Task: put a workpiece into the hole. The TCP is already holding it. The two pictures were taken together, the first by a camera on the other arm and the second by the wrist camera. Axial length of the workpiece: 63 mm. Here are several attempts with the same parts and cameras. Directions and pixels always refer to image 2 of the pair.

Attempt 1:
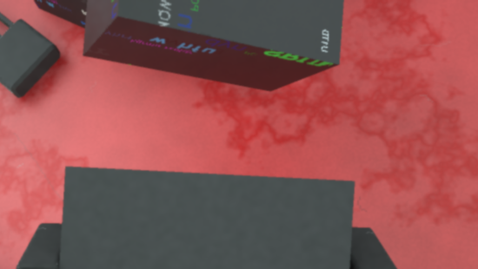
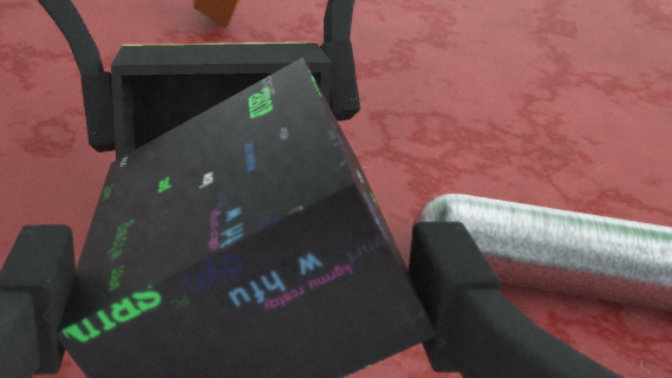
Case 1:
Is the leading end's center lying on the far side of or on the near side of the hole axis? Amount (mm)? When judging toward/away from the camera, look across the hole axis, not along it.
far side, 0.8 mm

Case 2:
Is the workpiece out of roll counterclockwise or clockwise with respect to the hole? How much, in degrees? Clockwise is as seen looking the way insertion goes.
counterclockwise, 29 degrees

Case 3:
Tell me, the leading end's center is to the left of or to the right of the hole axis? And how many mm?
right, 2.2 mm

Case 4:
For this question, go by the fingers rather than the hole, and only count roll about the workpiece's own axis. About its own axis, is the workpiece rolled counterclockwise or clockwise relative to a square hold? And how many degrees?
counterclockwise, 29 degrees
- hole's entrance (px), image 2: x=221, y=129
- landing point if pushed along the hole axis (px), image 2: x=231, y=132

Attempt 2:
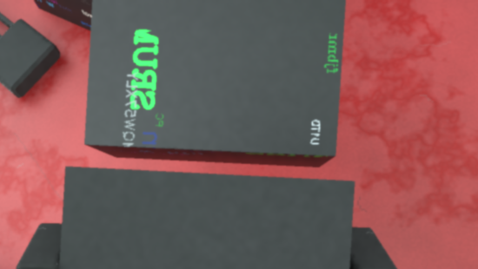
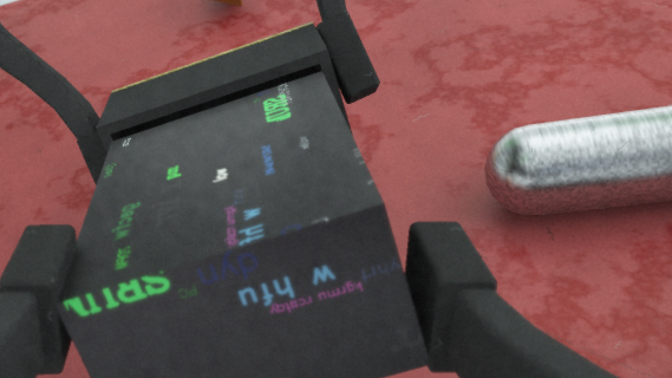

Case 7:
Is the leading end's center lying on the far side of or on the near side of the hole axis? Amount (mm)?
near side, 0.2 mm

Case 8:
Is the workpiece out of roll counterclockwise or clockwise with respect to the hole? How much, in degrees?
0 degrees

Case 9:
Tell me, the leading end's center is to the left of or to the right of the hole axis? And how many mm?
right, 0.2 mm

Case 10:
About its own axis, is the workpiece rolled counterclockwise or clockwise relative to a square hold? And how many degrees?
counterclockwise, 19 degrees
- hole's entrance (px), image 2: x=233, y=156
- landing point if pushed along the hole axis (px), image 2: x=234, y=155

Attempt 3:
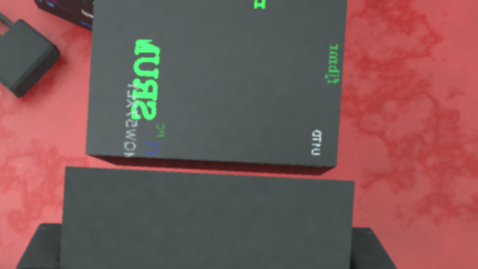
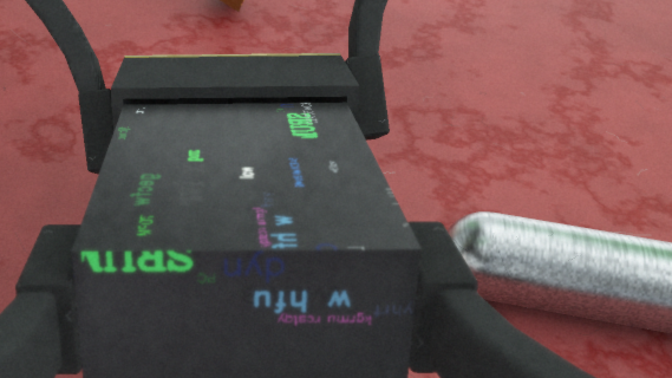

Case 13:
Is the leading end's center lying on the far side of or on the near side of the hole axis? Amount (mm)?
0.0 mm

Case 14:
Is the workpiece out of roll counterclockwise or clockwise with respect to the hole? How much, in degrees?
0 degrees

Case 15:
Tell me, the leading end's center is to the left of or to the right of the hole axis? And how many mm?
0.0 mm

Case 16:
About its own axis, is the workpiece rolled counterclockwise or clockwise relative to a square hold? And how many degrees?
0 degrees
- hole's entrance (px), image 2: x=234, y=158
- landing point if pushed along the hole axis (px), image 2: x=234, y=158
